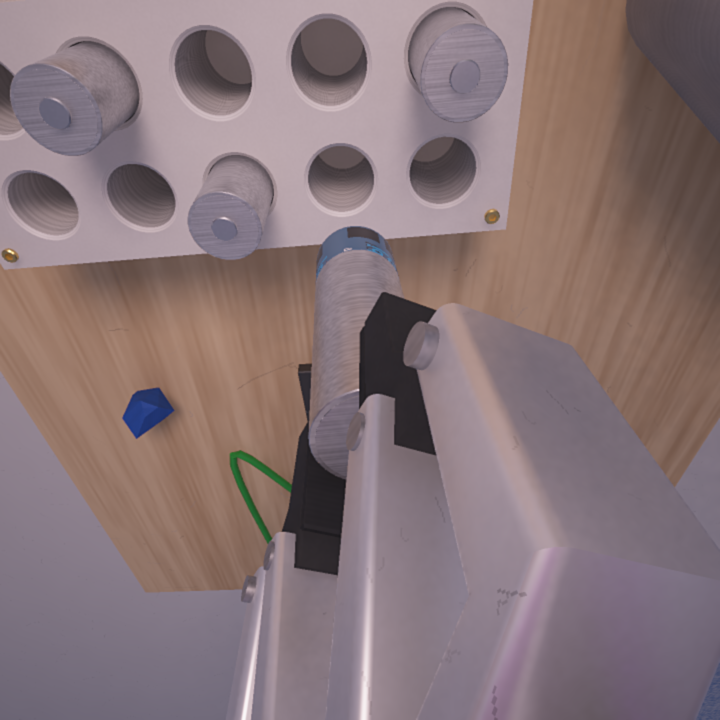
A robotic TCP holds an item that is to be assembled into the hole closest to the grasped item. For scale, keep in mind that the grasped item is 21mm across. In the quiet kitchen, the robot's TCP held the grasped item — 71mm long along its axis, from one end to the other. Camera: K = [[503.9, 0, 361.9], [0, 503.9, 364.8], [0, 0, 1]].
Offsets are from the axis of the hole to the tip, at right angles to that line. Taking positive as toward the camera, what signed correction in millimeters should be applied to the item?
+7 mm

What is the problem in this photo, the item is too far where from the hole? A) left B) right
B

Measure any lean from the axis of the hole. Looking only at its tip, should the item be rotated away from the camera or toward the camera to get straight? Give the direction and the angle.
Toward the camera, 6°

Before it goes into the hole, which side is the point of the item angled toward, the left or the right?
It's angled toward the left.

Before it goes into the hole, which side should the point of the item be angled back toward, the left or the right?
It should be angled back toward the right.

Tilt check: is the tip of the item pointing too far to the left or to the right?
left
